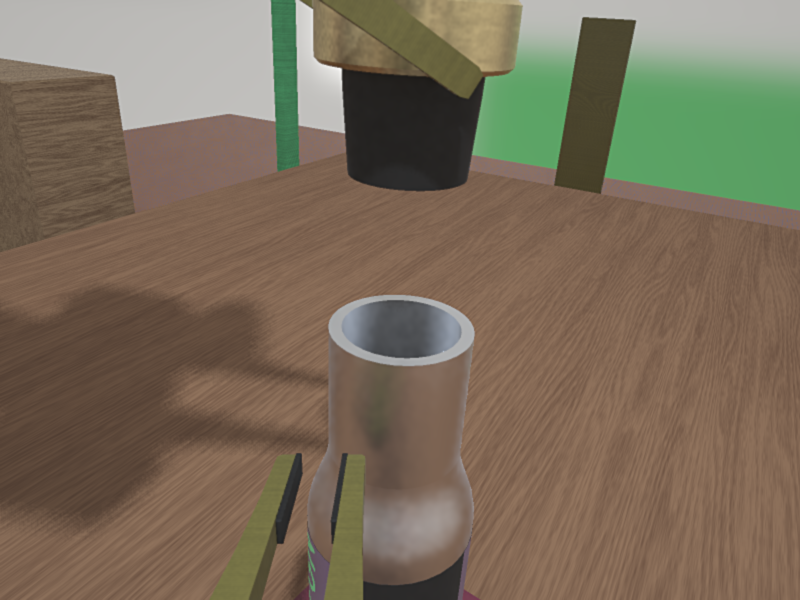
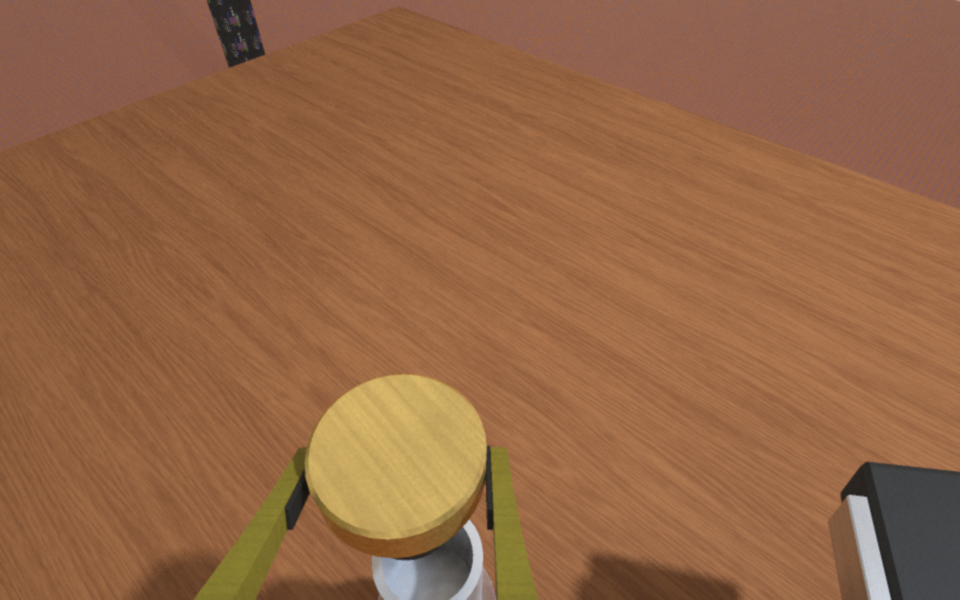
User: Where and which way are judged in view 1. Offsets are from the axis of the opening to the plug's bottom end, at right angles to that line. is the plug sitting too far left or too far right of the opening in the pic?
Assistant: too far left

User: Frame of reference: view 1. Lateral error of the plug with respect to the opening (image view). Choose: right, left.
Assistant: Left

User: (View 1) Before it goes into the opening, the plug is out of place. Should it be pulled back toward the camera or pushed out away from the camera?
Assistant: Pulled back

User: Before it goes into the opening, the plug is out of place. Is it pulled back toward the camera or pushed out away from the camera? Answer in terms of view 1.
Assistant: Pushed out
